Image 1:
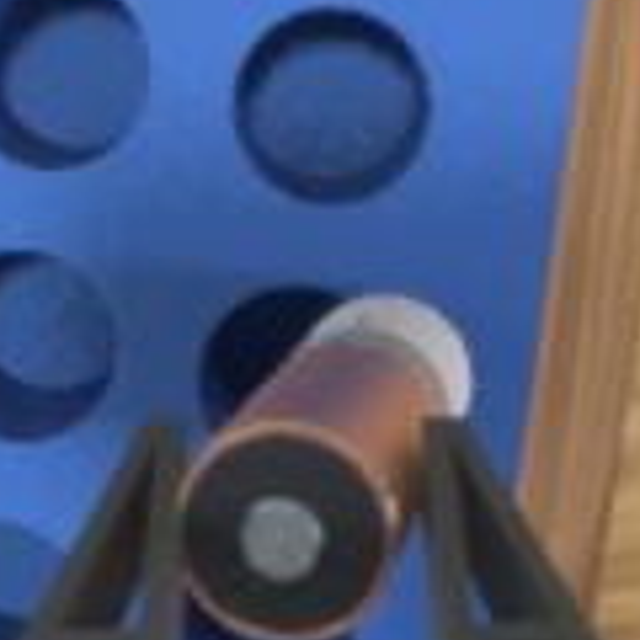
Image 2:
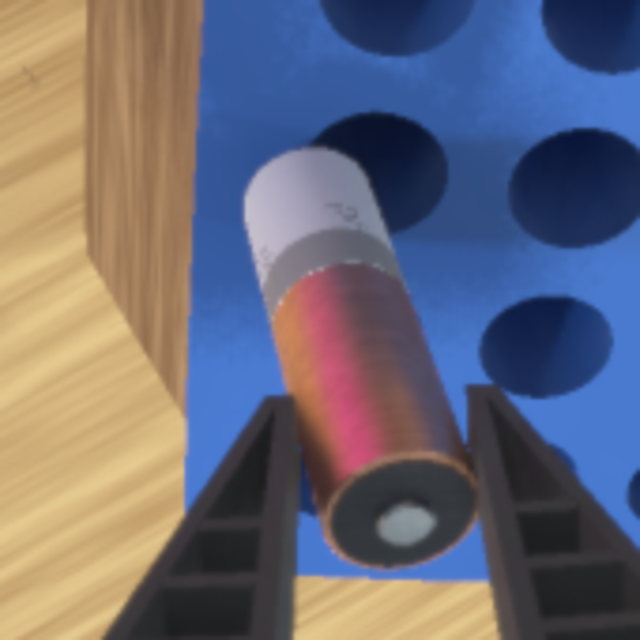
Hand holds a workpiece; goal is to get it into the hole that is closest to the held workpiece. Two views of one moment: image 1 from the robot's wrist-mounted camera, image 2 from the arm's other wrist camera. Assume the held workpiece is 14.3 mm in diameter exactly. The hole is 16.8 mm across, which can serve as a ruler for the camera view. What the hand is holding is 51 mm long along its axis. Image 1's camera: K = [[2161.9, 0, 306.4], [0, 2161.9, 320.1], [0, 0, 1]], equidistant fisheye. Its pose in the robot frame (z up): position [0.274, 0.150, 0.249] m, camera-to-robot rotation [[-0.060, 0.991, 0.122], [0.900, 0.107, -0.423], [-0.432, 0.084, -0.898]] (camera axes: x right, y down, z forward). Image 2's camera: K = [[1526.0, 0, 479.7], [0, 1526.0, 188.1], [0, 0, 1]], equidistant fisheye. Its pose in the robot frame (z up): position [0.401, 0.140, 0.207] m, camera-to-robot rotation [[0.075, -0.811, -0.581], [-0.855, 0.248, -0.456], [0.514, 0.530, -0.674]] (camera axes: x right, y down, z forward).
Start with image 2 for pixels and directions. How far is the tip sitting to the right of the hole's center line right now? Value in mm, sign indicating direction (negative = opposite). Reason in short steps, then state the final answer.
Tip at (306, 201), hole at (374, 175)
Gap along the axis ≈ 3.3 mm
Pushed straight in, it lands at (307, 185)
Its miss has a component of 67.6 px to the left
Scale that way ≈ 8.84 px/mm
Offset = 67.6 / 8.84 = 7.6 mm
=> -7.6
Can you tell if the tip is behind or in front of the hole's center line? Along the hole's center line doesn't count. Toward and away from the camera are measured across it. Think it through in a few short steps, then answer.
Tip at (306, 201), hole at (374, 175)
Gap along the axis ≈ 3.3 mm
Pushed straight in, it lands at (307, 185)
Its miss has a component of 8.1 px away from the viewer
Scale that way ≈ 7.37 px/mm
Offset = 8.1 / 7.37 = 1.1 mm
=> Behind
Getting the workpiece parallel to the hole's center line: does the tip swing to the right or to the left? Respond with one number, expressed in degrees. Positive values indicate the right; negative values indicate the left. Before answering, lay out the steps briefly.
Tip at (306, 201)
50 mm back along its center line: (403, 515)
If it were straight, that would be at (306, 531)
The difference has a component of 97.5 px to the right
At about 11.66 px/mm, that's 97.5 / 11.66 = 8.4 mm
Its rear end leans asin(8.4 / 50) = 10° that way, so its tip points to the left
=> 10
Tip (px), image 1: (386, 378)
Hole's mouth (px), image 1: (295, 382)
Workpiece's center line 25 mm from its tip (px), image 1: (342, 444)
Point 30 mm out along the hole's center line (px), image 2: (384, 346)
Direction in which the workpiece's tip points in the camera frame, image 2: [-0.25, -0.53, 0.81]
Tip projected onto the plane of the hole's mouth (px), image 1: (384, 371)
